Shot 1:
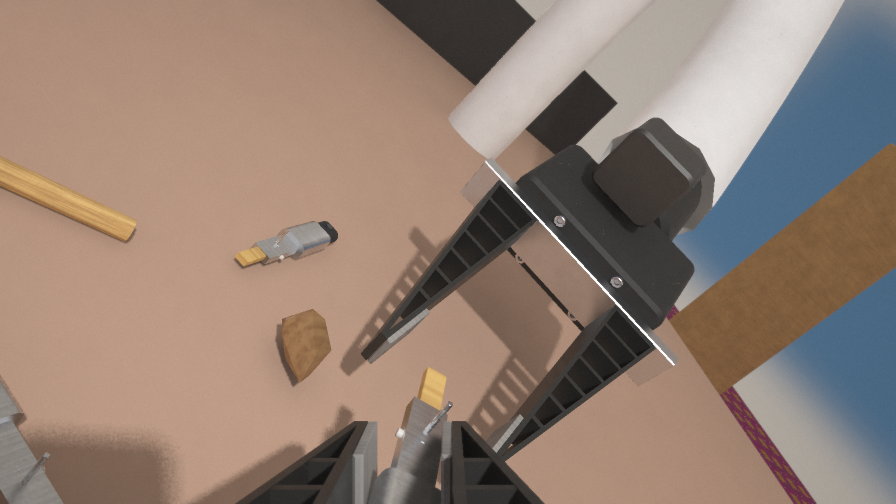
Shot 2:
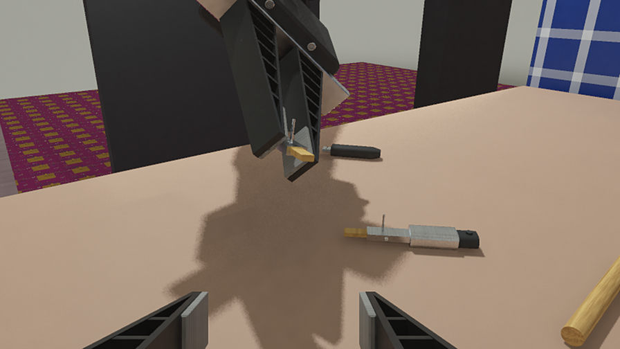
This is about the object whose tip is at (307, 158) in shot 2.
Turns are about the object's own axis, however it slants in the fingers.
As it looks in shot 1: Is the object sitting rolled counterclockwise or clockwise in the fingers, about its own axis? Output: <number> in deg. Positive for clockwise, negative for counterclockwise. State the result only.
32
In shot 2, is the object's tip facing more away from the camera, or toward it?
Toward
